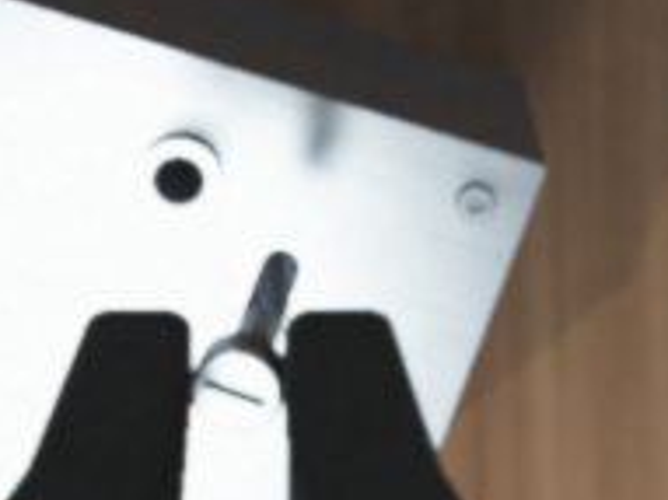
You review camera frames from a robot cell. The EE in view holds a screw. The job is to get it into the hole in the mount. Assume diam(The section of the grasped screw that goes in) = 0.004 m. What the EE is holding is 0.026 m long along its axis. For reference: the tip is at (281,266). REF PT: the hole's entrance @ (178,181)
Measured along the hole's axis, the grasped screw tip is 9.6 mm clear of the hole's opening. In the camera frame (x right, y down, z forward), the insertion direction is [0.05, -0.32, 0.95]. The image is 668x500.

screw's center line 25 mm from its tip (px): (237,388)
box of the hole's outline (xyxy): [154, 158, 202, 203]
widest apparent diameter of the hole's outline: 48 px
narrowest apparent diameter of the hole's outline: 45 px
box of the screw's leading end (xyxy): [260, 247, 302, 286]
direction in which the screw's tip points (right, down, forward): [0.15, -0.31, 0.94]
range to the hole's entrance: 18.1 cm
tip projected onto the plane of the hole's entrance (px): (285,227)
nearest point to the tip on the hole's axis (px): (169,218)
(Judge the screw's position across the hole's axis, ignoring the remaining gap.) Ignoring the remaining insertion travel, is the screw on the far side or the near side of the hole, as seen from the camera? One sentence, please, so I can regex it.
It is on the far side.
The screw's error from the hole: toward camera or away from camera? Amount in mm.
Away from camera, 2.8 mm.
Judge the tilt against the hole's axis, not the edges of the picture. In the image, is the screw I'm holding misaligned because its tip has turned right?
Yes
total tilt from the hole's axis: 6 degrees
